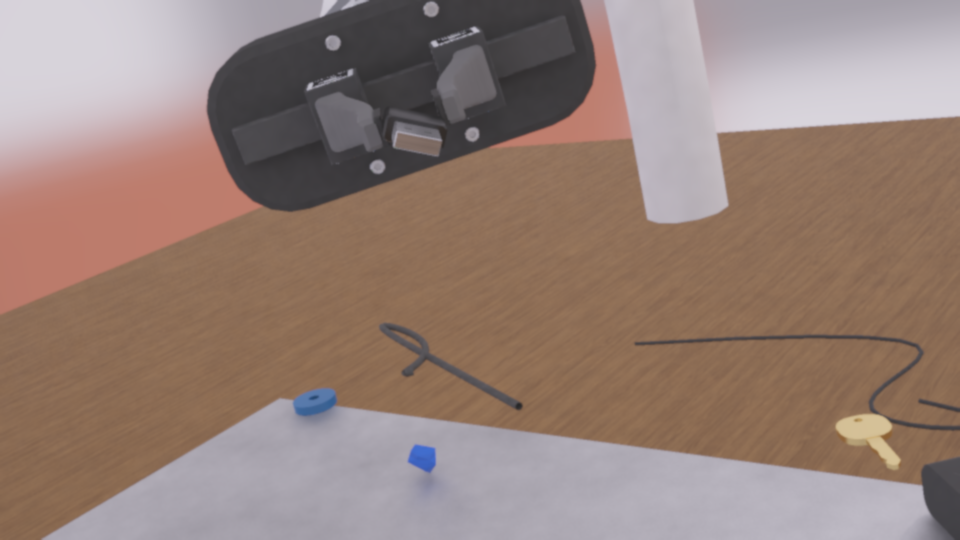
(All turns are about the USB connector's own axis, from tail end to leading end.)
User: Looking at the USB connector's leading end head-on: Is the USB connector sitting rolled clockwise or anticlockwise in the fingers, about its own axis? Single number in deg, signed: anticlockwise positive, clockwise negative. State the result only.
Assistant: -31
